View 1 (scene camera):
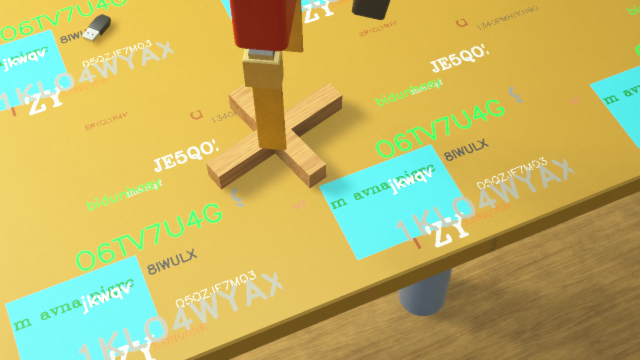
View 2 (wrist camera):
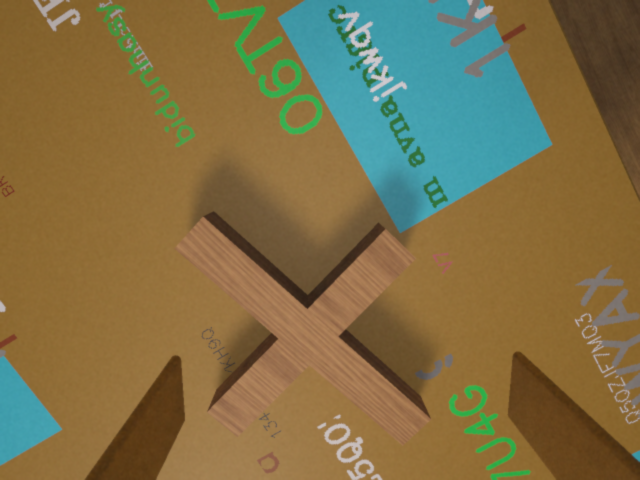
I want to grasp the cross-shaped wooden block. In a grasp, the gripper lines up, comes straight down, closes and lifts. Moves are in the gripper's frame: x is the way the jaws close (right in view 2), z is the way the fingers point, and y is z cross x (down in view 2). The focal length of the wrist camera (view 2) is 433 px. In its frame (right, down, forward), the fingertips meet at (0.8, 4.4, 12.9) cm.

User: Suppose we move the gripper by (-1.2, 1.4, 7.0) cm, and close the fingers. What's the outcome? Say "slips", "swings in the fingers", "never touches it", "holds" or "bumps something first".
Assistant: holds

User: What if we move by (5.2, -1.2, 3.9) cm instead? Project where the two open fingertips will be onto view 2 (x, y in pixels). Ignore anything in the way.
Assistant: (348, 303) and (600, 301)

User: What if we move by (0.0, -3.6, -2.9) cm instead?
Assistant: (133, 304) and (581, 299)

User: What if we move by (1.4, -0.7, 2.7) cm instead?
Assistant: (244, 329) and (515, 326)

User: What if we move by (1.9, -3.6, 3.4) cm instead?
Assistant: (257, 245) and (525, 243)
